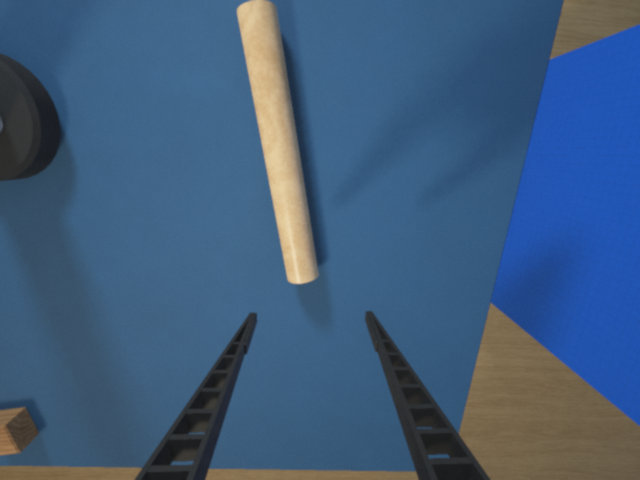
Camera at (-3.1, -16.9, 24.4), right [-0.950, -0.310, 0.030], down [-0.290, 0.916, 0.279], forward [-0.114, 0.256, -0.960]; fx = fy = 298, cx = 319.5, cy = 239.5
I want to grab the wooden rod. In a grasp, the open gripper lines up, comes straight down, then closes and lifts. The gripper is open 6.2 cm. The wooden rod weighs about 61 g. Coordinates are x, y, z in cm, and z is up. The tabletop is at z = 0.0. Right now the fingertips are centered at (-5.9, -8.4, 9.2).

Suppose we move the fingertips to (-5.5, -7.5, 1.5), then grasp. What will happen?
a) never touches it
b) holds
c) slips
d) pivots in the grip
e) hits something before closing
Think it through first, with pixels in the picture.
Open fingertips: (265, 275) and (340, 274)
Their height above the table: 1.5 cm
Way in: clear.
The fingers overlap it by 1.1 cm from their tips.
Width at the pads: 2.6 cm
Once gripped, the pads press on it about 5° from head-on.
Weight: about 61 g
Center of mass: (282, 159), 9.4 cm horizontally from the middle of where it's gripped
The pads can hold that.
Answer: b

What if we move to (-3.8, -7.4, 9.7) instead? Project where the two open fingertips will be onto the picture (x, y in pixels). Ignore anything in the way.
(215, 326) and (326, 325)

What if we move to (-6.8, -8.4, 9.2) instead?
(273, 321) and (380, 320)

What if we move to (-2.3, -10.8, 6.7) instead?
(217, 246) and (318, 246)

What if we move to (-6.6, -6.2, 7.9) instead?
(263, 337) and (360, 336)

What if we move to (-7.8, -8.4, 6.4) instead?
(292, 302) and (384, 301)

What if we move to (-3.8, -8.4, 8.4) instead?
(224, 301) and (330, 299)

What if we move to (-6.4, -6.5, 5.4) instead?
(266, 313) and (352, 312)
